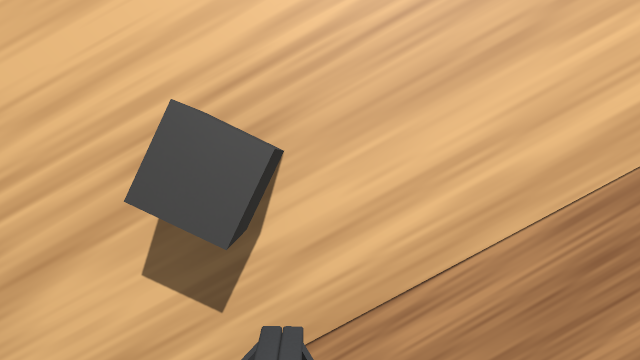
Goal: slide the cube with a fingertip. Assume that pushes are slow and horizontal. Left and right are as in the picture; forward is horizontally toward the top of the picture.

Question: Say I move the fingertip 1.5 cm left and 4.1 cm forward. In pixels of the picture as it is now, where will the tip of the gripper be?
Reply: [230, 207]

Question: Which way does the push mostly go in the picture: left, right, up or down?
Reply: up

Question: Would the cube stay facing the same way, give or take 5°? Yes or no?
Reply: Yes
